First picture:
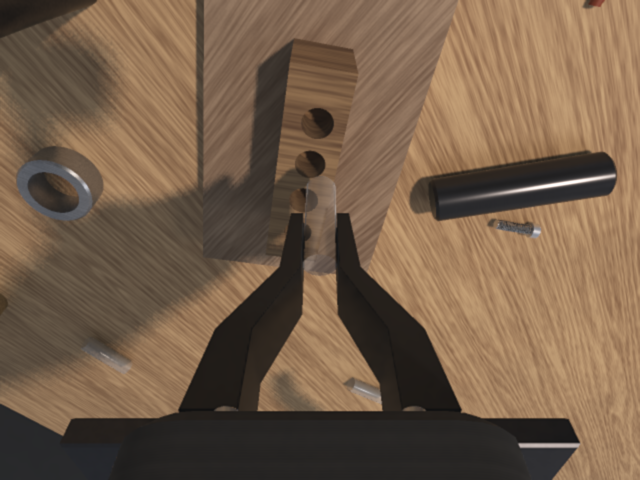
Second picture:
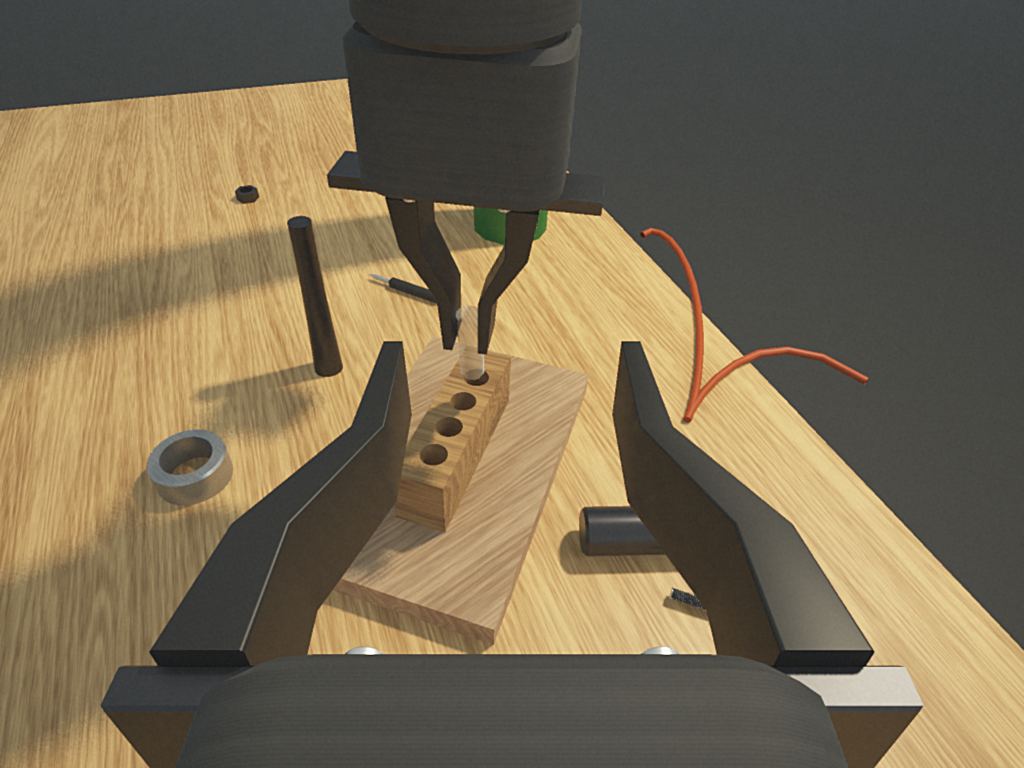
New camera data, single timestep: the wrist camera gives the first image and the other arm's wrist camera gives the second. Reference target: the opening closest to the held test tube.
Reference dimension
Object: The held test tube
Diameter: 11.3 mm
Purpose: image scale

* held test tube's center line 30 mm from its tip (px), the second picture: [469, 329]
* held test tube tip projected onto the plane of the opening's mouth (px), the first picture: [320, 161]
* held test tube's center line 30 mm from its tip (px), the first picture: [320, 243]
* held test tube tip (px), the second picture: [472, 371]
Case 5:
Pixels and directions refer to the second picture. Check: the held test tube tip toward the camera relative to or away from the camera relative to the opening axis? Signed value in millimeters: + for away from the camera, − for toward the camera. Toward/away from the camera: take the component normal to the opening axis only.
0.4
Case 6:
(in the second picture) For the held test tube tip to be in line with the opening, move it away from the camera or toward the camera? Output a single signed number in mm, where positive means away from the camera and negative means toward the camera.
-0.4
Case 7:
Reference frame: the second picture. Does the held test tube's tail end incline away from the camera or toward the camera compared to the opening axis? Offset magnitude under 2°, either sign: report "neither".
toward
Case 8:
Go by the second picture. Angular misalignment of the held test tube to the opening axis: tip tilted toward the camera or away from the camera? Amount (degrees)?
away, 9°
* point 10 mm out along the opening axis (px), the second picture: [463, 386]
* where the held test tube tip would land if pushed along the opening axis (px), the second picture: [472, 400]
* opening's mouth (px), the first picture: [310, 164]
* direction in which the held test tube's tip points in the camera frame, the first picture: [0.01, -0.74, 0.67]
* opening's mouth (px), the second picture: [463, 401]
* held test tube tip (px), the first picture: [321, 186]
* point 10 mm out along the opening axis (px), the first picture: [309, 176]
